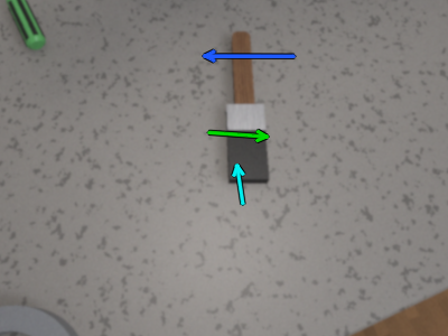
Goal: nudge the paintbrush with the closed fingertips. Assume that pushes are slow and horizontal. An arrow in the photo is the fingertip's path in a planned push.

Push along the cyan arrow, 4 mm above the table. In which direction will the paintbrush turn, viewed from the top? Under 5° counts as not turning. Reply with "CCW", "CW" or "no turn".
no turn
